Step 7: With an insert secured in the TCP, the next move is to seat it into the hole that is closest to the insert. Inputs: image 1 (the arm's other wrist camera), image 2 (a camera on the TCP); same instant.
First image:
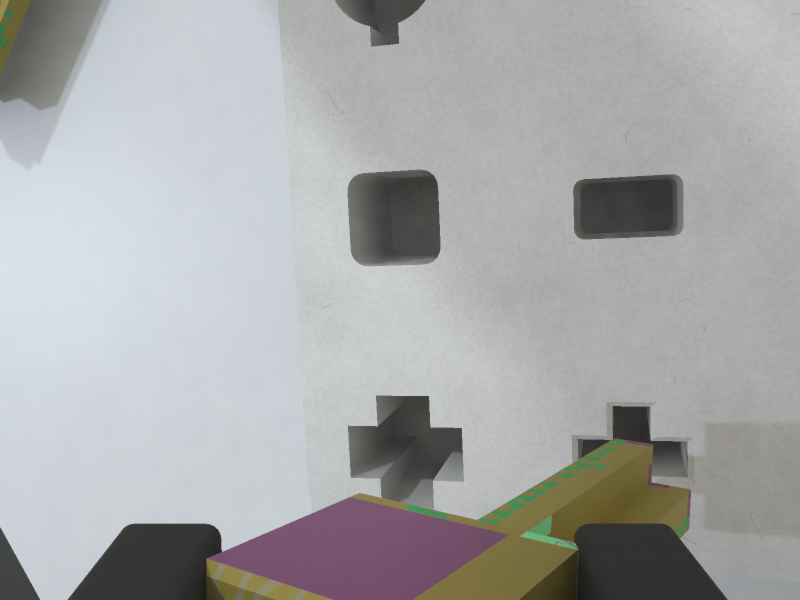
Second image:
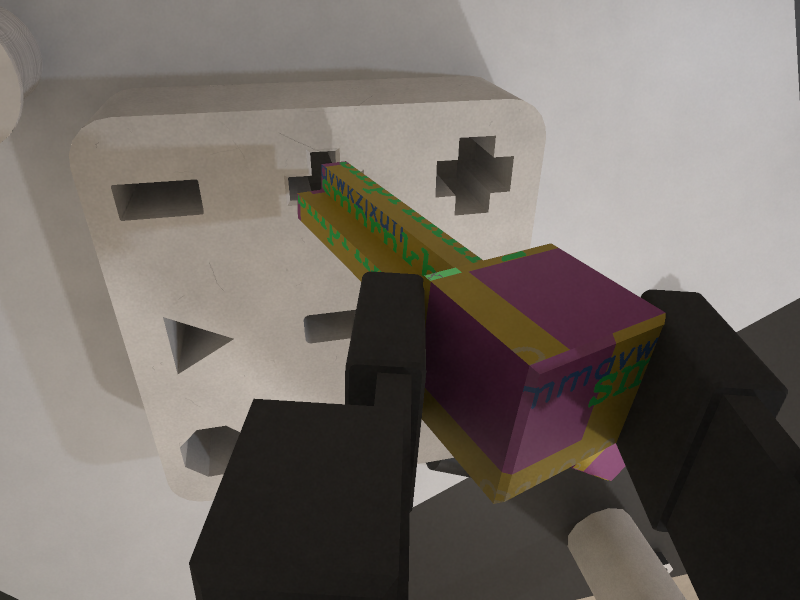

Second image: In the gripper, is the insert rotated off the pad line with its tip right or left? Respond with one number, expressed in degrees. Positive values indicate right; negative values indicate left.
-33

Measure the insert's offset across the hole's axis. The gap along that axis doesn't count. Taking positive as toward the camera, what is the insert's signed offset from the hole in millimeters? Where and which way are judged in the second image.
+2 mm

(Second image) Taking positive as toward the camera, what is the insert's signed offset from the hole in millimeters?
+2 mm

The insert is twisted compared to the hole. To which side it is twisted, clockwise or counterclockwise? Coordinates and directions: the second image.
Clockwise

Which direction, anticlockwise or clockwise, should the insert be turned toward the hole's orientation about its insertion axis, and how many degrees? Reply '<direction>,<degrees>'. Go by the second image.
anticlockwise,3

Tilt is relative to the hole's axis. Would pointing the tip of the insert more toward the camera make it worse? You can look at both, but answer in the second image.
Yes

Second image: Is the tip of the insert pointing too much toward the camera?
Yes

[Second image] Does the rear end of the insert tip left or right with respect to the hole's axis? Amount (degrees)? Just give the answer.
right, 17 degrees

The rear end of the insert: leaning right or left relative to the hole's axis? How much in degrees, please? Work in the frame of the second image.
right, 17 degrees
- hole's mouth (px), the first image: (632, 459)
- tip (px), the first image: (630, 497)
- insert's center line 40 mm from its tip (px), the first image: (526, 583)
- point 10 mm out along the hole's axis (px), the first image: (633, 477)
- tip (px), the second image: (333, 199)
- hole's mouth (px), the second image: (325, 187)
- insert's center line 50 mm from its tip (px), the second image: (456, 305)
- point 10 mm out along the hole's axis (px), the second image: (330, 202)
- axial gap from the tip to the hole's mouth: 14 mm
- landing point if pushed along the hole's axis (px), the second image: (326, 180)
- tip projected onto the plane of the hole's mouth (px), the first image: (629, 470)

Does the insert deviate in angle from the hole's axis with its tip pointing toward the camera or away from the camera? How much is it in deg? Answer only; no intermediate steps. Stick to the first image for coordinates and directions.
away, 4 degrees

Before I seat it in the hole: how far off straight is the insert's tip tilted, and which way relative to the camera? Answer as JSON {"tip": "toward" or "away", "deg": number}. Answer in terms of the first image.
{"tip": "away", "deg": 4}
